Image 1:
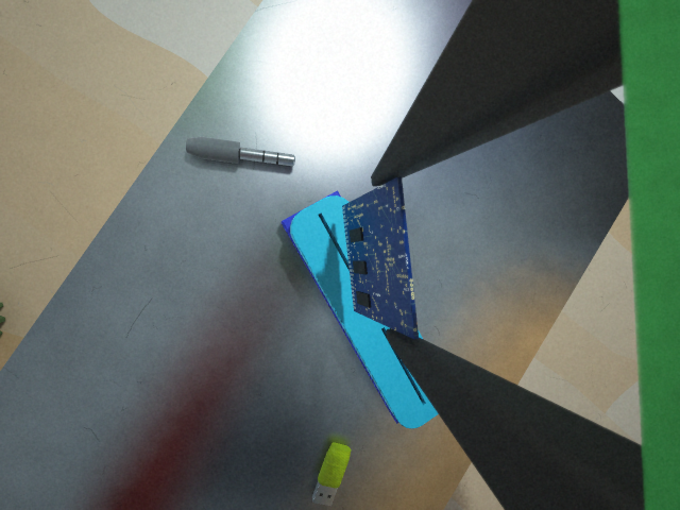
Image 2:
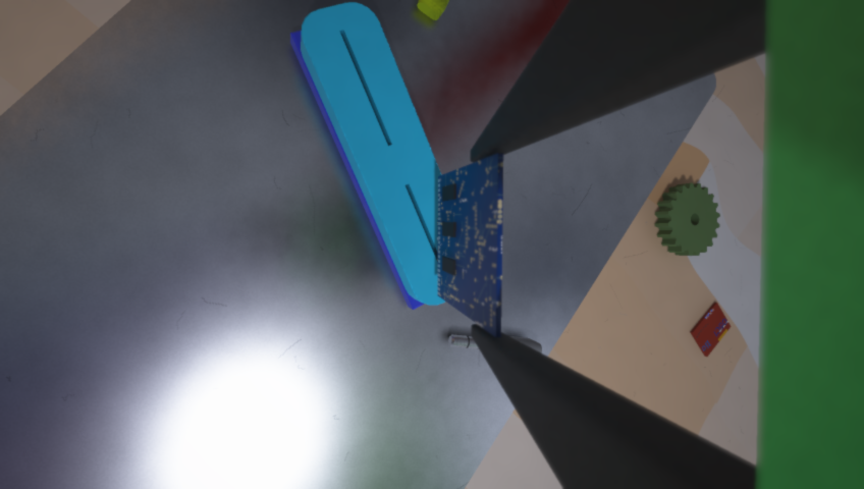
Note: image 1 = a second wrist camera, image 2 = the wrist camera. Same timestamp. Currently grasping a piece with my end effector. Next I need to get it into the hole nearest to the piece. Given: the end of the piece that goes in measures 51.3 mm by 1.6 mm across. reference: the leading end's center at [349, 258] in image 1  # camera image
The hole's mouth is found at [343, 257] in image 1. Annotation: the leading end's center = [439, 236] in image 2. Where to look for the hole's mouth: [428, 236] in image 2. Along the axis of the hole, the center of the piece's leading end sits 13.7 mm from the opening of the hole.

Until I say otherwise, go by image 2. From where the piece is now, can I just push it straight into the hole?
Not yet. Tilt the piece's rear end 3° up in the image and 5° farther from the camera, pivoting on its leading end. Twist it 23° counterclockwise, as seen from its rear end. Then guide it straight in.
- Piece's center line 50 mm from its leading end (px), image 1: [393, 258]
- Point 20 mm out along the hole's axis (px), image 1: [352, 259]
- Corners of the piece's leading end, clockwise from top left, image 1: [342, 207], [345, 206], [356, 309], [353, 309]
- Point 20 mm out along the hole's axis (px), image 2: [445, 236]
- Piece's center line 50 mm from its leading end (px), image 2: [484, 244]
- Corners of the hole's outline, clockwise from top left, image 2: [405, 185], [409, 184], [451, 284], [447, 286]
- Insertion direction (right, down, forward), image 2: [-0.34, -0.01, 0.94]
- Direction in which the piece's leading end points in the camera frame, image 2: [-0.25, -0.06, 0.97]
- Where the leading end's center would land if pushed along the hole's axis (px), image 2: [428, 236]
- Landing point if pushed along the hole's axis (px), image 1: [343, 257]
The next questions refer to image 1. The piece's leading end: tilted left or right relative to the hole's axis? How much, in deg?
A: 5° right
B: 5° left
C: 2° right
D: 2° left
B
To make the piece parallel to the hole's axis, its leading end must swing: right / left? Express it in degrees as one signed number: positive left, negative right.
-5
